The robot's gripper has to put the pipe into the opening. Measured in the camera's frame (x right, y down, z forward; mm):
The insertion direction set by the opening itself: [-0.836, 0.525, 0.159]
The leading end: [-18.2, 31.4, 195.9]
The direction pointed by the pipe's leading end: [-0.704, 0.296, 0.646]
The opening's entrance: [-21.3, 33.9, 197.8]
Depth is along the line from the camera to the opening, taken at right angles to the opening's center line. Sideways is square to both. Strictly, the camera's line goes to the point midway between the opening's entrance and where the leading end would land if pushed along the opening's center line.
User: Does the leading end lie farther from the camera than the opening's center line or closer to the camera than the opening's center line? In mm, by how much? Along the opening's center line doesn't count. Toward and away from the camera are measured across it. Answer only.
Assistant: closer, 1 mm
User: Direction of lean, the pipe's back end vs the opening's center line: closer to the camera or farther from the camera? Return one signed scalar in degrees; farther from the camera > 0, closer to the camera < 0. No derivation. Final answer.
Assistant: -31
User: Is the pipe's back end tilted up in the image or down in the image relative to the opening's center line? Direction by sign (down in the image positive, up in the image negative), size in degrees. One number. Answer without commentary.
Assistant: +10
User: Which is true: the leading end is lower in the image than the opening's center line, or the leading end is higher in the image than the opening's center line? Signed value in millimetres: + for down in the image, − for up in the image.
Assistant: 0
